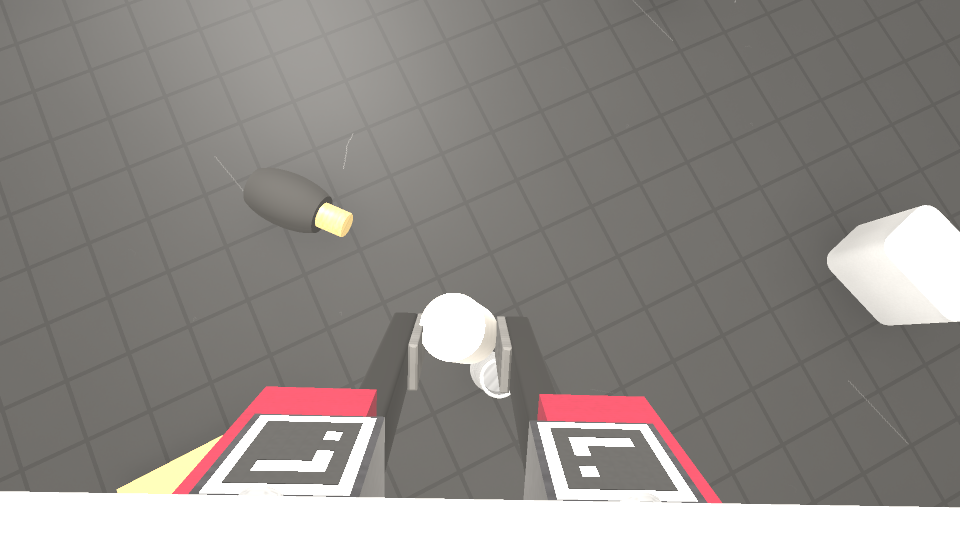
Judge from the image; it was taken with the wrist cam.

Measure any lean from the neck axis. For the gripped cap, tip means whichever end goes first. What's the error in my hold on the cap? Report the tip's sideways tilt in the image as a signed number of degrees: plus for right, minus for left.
15°
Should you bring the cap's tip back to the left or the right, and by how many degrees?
The left, 15°
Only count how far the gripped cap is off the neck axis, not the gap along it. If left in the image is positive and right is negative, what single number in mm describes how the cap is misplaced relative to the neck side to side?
+8.9 mm
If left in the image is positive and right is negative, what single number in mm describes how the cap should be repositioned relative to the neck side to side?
-8.9 mm
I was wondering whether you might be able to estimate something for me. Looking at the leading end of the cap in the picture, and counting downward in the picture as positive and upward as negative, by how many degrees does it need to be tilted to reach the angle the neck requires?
-4°
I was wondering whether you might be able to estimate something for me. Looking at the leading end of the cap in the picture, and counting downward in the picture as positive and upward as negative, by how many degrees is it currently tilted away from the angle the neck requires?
+4°
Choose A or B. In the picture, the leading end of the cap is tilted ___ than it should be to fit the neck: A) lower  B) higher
A
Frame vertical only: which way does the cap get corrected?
Toward the bottom
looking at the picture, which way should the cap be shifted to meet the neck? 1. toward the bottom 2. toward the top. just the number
1
